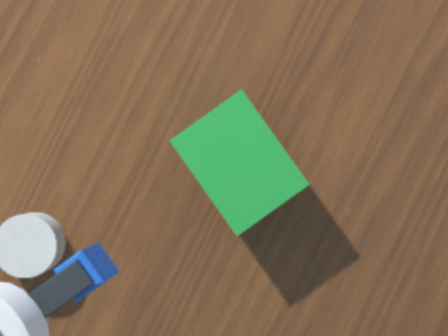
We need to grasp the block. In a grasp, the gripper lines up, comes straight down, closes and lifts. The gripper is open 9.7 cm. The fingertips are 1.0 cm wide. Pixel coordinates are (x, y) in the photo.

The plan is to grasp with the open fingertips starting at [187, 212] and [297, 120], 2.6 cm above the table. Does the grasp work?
Yes
